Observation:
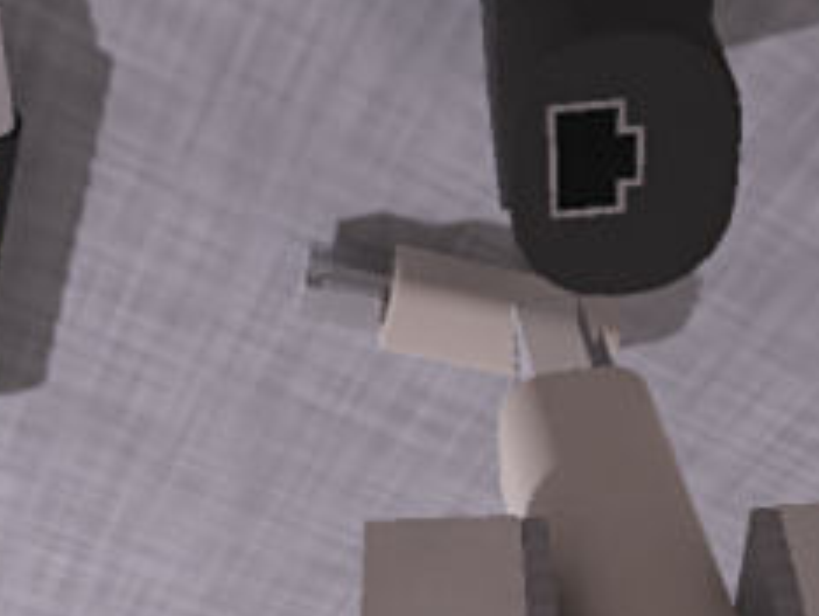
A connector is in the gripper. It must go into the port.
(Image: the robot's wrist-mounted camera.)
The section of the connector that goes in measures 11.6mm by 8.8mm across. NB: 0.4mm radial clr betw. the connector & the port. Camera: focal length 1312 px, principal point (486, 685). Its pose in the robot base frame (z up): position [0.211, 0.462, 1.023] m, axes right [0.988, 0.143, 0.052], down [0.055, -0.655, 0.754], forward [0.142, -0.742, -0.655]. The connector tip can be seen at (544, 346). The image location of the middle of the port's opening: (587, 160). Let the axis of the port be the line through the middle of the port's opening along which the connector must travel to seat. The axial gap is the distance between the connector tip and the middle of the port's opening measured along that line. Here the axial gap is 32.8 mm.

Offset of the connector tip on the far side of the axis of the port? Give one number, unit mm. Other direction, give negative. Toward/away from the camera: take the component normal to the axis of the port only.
1.5
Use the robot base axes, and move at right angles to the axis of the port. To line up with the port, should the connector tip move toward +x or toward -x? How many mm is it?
+x, 7.1 mm
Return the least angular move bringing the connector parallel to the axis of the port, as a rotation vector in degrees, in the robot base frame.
[1, -6, 0]
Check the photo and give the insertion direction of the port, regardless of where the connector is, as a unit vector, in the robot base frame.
[0.00, 0.00, -1.00]
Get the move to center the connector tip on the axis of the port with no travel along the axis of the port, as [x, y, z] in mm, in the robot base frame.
[7.1, 4.1, 0.0]
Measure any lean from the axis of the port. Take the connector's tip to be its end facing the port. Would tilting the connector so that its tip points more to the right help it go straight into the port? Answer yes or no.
yes
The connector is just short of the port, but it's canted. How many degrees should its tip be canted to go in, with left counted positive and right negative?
-6°
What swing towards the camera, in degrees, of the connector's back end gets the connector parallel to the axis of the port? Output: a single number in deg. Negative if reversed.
1
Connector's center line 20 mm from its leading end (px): (583, 470)
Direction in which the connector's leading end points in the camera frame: [-0.15, -0.75, 0.65]
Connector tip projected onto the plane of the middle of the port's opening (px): (522, 186)
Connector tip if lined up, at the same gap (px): (620, 318)
